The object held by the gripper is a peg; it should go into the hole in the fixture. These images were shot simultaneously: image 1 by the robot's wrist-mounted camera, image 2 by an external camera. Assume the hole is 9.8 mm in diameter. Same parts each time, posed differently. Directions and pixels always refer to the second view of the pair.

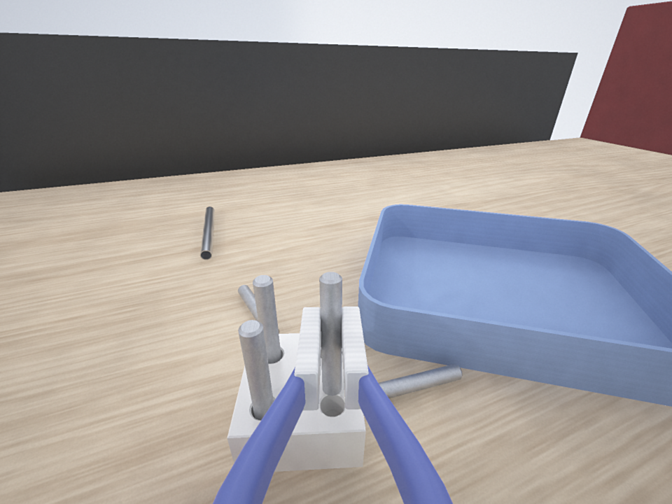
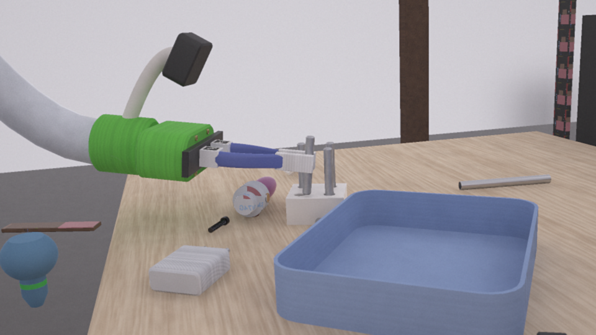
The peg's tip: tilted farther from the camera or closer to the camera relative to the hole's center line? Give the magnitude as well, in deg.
0.5 degrees farther
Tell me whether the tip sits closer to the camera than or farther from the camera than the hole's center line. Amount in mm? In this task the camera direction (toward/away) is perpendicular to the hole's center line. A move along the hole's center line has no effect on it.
0.9 mm closer
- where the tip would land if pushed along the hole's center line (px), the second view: (306, 194)
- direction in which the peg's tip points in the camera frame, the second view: [-0.06, 0.97, 0.23]

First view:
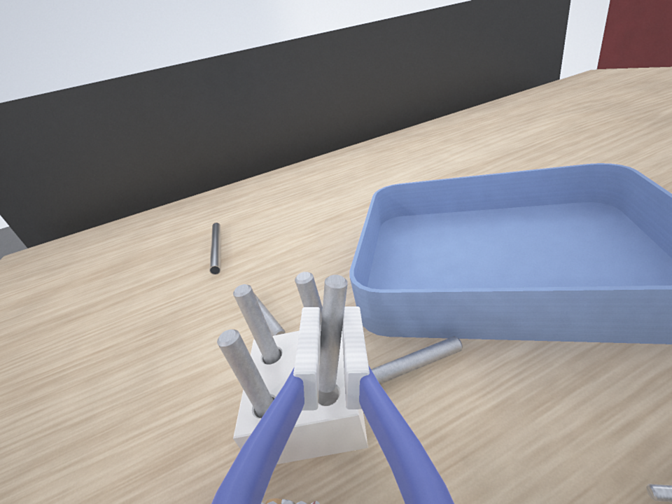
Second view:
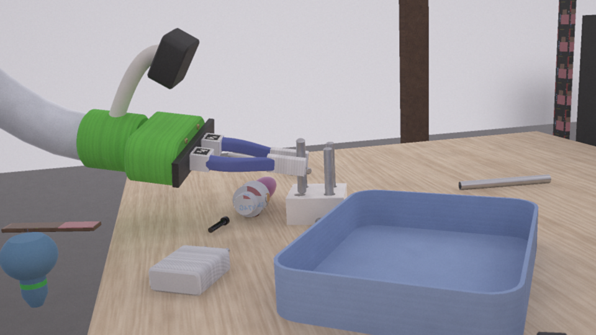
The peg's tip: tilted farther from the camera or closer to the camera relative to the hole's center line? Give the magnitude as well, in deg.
16.7 degrees farther
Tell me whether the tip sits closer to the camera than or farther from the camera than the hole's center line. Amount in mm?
0.3 mm closer
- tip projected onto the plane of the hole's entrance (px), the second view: (302, 194)
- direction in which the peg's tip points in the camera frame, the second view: [0.03, 0.87, 0.49]
